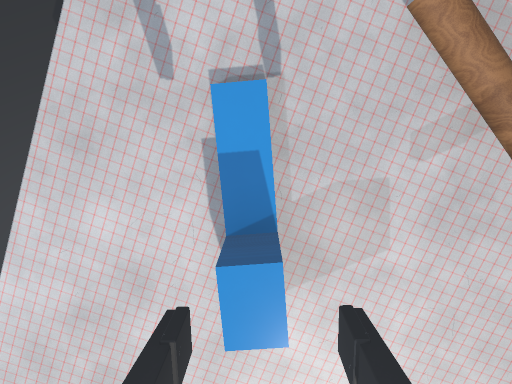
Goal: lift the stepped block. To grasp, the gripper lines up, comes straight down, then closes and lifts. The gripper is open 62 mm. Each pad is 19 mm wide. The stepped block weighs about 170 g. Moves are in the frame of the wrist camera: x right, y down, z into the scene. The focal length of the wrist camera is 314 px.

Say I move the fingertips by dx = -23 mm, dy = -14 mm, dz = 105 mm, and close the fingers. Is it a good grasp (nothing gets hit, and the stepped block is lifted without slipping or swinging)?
No.

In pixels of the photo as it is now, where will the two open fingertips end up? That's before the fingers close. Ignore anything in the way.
(189, 250) and (271, 249)

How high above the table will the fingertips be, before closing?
12 mm

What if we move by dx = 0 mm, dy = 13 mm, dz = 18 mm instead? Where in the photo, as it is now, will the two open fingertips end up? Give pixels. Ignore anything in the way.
(198, 341) and (328, 340)

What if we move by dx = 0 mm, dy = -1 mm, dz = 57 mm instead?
(210, 286) and (313, 285)

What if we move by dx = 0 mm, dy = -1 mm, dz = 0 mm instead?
(191, 326) and (338, 325)
